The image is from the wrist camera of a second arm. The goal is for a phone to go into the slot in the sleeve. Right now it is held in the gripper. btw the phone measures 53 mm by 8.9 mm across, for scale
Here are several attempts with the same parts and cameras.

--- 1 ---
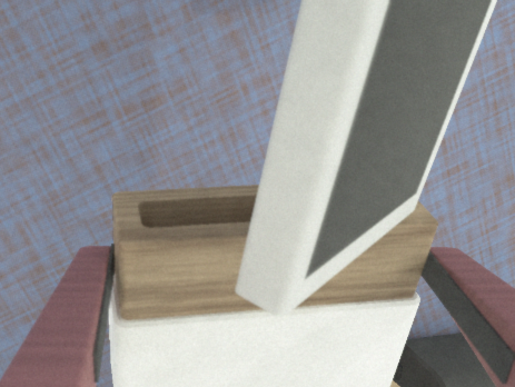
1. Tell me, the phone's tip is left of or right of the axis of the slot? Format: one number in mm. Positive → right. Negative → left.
13.2
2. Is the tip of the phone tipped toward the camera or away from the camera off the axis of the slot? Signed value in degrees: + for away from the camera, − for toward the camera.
-4
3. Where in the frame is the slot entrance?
(271, 207)
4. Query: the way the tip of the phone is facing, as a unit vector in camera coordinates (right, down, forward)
[-0.11, 0.82, 0.56]

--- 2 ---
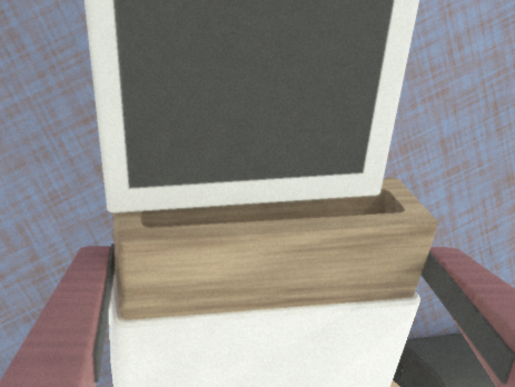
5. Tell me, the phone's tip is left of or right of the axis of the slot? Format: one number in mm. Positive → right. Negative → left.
-6.3
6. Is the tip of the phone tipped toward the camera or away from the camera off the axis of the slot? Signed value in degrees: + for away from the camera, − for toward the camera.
2
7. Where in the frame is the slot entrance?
(271, 207)
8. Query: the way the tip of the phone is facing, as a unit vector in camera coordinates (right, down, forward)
[0.04, 0.79, 0.61]

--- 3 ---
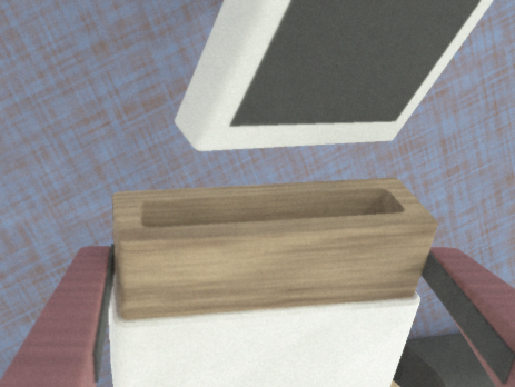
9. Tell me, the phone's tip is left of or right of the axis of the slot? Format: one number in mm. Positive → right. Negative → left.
2.1
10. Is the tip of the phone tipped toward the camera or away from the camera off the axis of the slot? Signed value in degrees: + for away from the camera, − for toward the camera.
5
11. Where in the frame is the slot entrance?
(271, 207)
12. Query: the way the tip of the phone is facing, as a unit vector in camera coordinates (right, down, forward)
[-0.32, 0.66, 0.68]
